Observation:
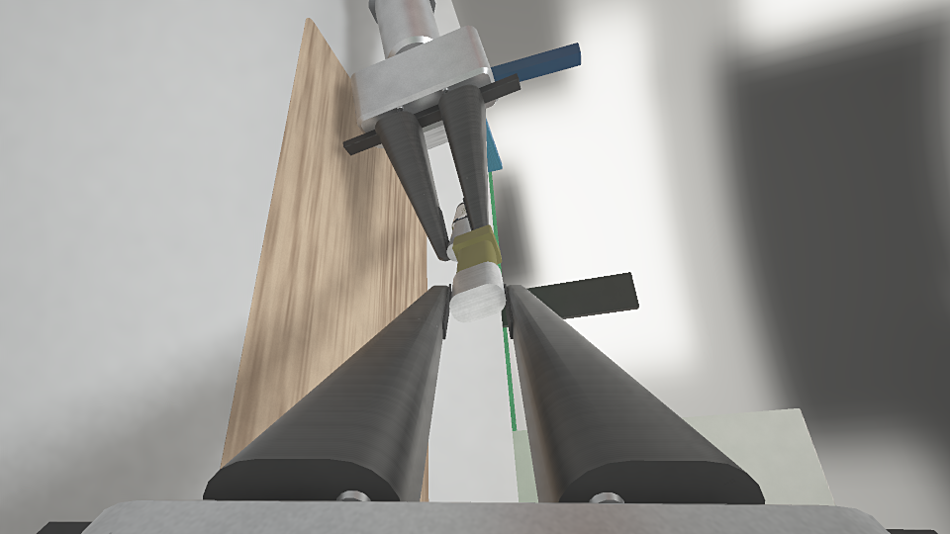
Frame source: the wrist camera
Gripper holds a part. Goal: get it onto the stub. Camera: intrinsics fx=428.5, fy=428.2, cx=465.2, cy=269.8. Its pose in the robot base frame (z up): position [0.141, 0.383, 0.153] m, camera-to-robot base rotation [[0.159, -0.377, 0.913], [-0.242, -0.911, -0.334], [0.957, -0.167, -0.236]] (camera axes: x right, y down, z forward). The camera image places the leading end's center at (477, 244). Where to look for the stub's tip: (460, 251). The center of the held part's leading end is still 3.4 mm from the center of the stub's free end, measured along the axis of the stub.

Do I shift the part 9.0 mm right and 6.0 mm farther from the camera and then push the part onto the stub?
No. That move goes the wrong way. Shift the part 9.0 mm left and 6.0 mm farther from the camera. Then slide it straight on.
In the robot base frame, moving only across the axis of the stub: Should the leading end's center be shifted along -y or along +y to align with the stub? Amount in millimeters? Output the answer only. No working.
-y, 2.4 mm
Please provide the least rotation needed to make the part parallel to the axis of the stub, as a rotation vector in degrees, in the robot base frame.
[0, -1, 1]
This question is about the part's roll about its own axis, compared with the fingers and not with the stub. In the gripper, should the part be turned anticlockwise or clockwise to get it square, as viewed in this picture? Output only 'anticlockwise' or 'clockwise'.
clockwise
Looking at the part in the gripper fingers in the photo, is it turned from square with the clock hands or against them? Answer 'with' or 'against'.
against
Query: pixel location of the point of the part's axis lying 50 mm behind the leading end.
(477, 273)
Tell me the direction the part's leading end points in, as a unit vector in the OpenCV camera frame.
[0.02, -0.31, 0.95]
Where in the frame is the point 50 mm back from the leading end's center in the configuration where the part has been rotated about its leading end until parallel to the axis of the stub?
(475, 275)
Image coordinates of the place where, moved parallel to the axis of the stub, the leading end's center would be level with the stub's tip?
(477, 243)
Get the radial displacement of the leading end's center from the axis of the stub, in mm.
10.8 mm
